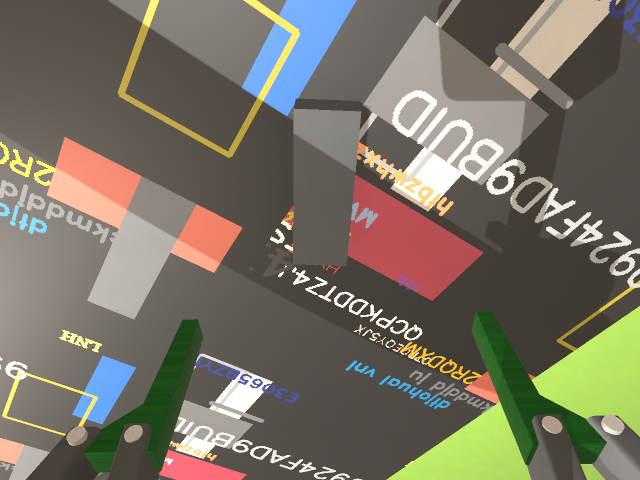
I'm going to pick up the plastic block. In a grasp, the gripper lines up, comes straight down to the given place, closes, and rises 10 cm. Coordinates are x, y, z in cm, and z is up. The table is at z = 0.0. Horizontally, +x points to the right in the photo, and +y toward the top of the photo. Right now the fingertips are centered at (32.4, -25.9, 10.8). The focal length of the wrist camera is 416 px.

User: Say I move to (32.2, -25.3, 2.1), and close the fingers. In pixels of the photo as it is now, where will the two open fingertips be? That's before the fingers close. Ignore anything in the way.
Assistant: (235, 198) and (421, 191)

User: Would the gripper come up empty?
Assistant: Yes

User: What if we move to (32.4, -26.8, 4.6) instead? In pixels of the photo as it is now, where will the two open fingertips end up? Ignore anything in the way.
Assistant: (234, 250) and (431, 243)

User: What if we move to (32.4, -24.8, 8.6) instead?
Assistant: (210, 269) and (462, 261)

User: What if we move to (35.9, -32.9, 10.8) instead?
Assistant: (303, 440) and (519, 436)

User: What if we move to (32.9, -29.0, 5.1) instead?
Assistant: (246, 291) and (435, 285)

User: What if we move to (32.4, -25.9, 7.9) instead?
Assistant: (218, 276) and (451, 269)

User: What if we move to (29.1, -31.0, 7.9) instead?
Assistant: (165, 360) and (364, 355)

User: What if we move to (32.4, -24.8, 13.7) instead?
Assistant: (169, 379) and (513, 370)

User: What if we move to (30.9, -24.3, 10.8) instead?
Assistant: (148, 295) and (437, 286)
